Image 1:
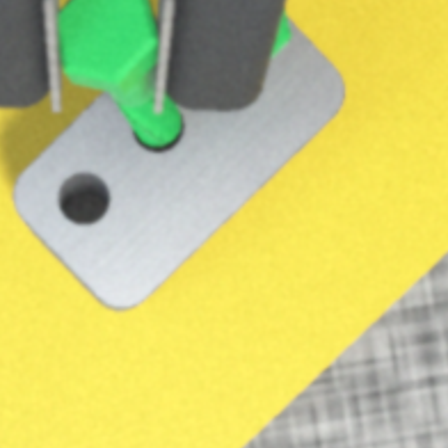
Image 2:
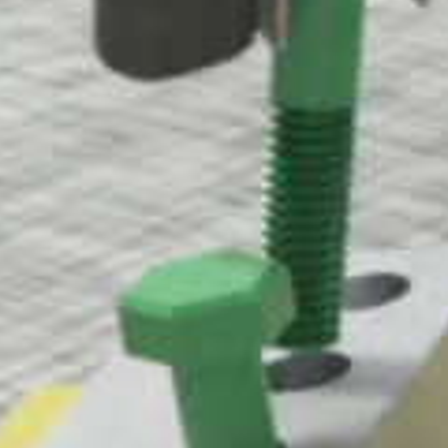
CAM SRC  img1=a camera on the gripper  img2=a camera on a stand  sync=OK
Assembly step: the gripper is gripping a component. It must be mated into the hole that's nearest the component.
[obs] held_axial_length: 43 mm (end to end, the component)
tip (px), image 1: [158, 123]
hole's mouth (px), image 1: [158, 126]
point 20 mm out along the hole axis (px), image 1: [165, 97]
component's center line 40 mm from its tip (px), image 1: [107, 34]
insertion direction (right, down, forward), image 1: [0.01, -0.05, 1.00]
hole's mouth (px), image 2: [301, 371]
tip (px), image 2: [296, 338]
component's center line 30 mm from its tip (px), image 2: [319, 7]
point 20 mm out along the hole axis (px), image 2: [263, 158]
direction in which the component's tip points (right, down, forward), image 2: [-0.11, 0.97, 0.22]
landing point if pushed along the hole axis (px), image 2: [301, 370]
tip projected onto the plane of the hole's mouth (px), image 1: [157, 126]
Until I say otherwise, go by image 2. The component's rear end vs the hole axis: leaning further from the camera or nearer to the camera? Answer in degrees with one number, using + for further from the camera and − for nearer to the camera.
1
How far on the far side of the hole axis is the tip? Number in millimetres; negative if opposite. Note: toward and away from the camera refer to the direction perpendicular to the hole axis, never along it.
0.1
